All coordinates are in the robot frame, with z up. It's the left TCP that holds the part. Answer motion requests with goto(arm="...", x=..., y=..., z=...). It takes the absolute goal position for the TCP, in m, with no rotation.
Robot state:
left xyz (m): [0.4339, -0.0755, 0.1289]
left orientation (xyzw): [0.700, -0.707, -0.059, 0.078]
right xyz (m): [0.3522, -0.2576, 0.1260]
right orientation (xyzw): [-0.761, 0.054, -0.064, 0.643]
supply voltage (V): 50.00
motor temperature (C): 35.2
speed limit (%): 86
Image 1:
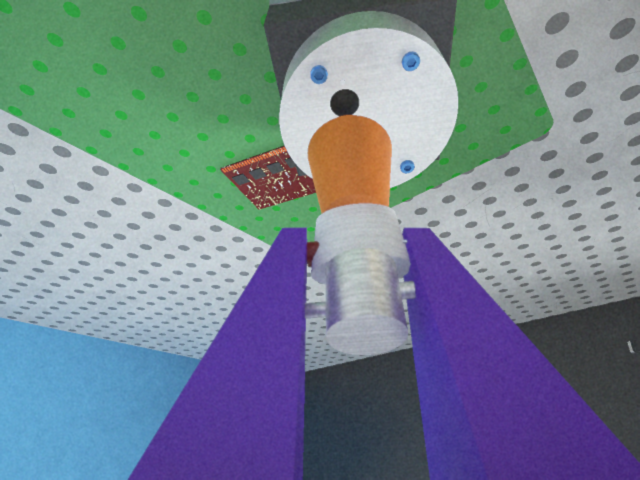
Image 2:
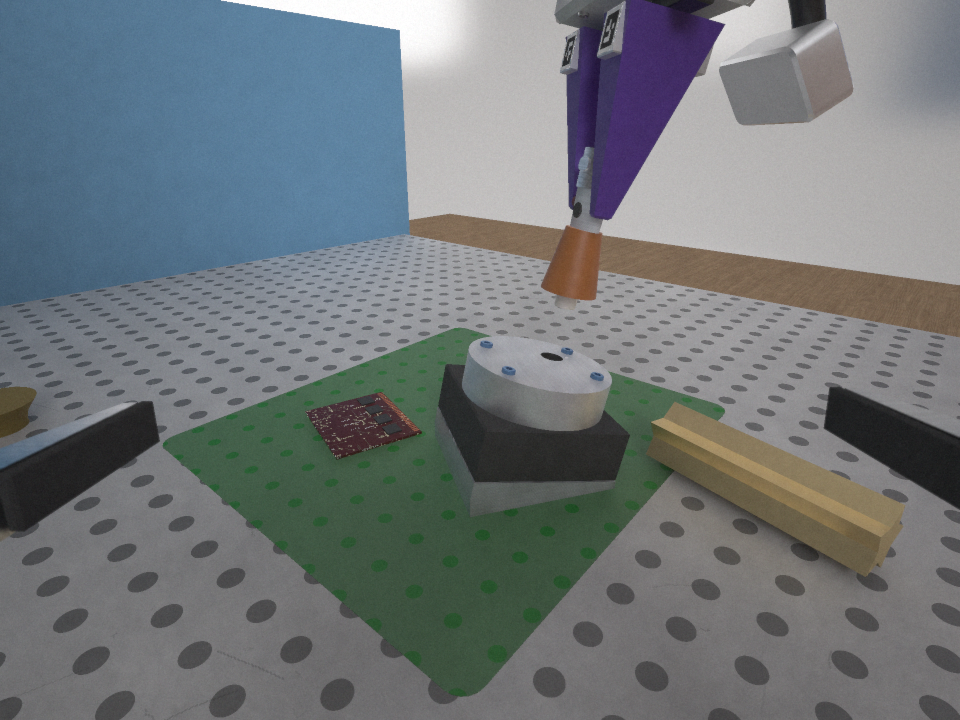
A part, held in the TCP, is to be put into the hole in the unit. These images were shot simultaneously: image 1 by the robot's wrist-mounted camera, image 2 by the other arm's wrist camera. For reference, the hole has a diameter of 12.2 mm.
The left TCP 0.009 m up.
goto(arm="left", x=0.4339, y=-0.0755, z=0.1379)
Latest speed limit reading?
86%
